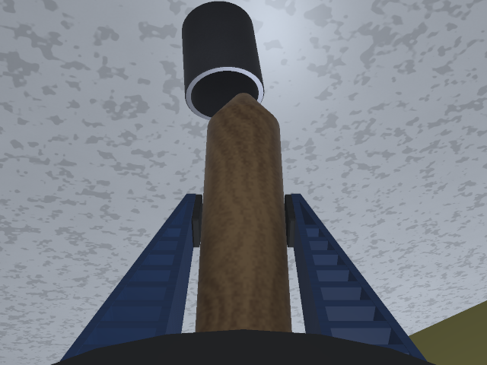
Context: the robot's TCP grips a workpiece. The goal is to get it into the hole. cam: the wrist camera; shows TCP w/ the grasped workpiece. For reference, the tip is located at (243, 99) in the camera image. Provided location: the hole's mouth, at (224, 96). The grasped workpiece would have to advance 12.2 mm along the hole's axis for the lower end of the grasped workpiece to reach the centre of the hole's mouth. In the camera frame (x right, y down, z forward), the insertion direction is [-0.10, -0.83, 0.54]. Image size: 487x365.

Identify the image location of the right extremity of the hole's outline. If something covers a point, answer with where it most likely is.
(258, 91)
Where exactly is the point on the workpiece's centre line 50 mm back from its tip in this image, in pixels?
(243, 223)
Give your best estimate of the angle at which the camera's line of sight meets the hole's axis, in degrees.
46 degrees
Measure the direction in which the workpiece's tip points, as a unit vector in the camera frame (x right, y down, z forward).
[0.00, -0.81, 0.58]
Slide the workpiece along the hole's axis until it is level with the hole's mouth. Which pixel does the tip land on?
(239, 74)
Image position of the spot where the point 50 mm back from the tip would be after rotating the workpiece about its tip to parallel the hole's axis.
(261, 226)
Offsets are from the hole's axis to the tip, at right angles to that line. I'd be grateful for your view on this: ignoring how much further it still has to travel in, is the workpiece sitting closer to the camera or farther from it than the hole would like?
closer
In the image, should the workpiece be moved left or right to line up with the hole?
Left
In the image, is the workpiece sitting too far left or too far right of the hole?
Right
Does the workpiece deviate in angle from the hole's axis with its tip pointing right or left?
right
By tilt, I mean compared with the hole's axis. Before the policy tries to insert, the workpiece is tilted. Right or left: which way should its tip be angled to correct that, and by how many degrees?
Left, 6 degrees
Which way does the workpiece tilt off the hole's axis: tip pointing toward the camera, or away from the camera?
away
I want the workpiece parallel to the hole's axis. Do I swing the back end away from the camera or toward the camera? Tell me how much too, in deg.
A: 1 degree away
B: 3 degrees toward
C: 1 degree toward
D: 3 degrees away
D
